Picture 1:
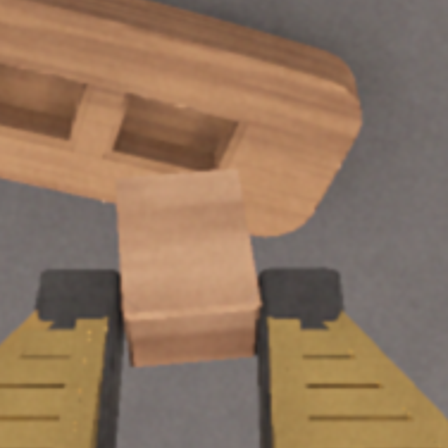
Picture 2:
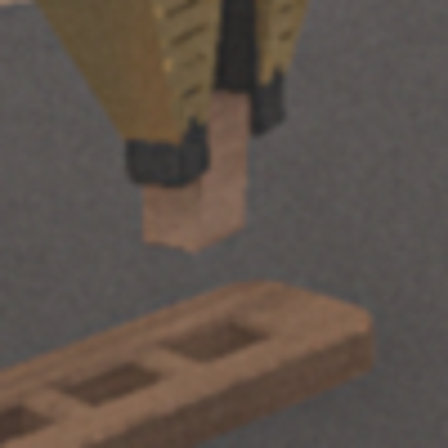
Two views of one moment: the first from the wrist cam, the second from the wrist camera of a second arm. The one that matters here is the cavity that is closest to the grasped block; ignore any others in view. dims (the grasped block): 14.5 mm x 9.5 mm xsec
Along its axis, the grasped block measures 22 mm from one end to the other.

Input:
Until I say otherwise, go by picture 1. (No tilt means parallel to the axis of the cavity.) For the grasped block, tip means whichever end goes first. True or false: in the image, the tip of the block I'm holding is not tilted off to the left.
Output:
False

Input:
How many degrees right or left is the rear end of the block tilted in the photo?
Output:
5° right.

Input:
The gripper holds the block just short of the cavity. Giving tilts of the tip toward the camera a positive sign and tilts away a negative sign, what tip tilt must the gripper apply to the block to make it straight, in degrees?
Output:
-3°

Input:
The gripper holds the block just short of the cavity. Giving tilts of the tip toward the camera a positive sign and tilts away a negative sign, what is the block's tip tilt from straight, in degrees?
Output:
+3°

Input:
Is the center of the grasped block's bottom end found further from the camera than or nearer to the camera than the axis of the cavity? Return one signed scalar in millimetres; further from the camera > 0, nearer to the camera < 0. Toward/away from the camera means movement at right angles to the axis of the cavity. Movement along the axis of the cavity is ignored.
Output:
-3.9

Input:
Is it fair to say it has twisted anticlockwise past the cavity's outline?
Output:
Yes
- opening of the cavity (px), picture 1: (174, 141)
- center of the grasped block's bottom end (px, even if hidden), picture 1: (177, 198)
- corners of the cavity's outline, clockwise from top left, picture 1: (131, 99), (239, 127), (214, 180), (110, 155)
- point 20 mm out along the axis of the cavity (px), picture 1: (172, 244)
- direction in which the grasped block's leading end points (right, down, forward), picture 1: [-0.11, -0.81, 0.58]
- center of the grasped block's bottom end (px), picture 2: (193, 237)
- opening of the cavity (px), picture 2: (218, 338)
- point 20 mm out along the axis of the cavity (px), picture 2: (212, 216)
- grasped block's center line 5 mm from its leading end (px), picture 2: (194, 205)
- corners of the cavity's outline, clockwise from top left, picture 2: (159, 343), (231, 316), (277, 332), (204, 361)
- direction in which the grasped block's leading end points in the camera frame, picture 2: [0.02, 0.94, 0.33]
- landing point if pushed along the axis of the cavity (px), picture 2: (198, 332)
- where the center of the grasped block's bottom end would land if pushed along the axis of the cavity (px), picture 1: (178, 118)

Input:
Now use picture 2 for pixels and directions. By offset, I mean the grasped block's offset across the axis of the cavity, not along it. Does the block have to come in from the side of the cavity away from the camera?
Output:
Yes
